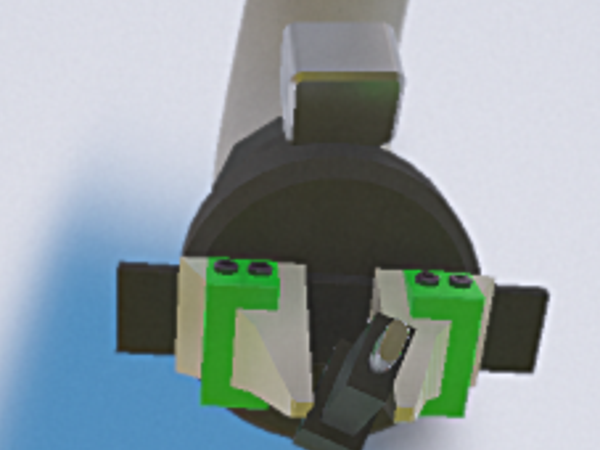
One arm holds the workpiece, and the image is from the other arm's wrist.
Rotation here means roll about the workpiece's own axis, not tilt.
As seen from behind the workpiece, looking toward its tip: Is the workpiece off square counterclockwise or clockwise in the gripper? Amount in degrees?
counterclockwise, 22°
